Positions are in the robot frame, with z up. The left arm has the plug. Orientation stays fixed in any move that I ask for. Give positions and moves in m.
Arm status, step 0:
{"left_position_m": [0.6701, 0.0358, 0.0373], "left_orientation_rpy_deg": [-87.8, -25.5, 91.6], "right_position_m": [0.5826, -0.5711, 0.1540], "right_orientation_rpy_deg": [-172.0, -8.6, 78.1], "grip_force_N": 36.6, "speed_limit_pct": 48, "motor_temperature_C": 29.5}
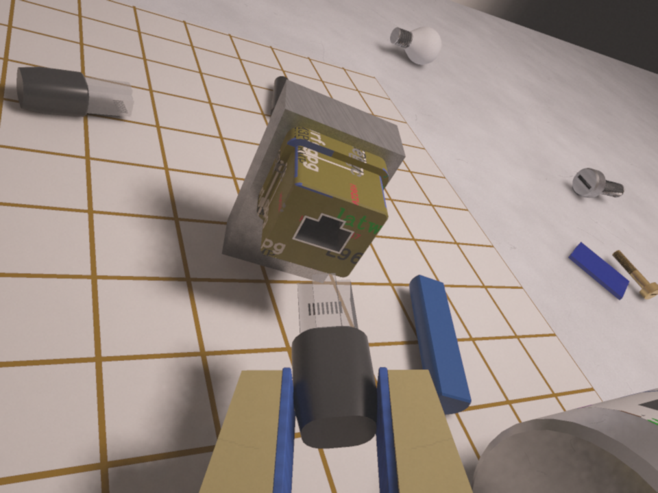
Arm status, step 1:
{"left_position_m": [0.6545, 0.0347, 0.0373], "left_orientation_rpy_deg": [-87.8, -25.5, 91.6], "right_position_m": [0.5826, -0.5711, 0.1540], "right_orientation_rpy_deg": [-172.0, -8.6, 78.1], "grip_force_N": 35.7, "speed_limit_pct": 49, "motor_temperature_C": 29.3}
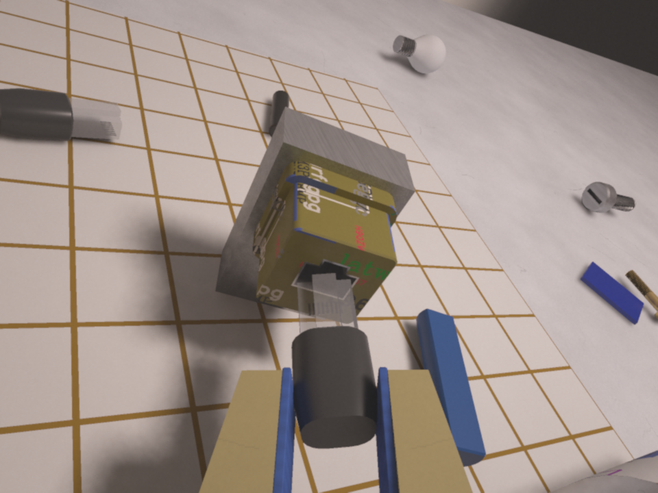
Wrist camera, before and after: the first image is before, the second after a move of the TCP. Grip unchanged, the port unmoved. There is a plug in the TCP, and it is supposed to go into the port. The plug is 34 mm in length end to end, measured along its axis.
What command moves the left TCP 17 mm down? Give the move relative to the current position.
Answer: [0.0000, 0.0000, -0.0170]
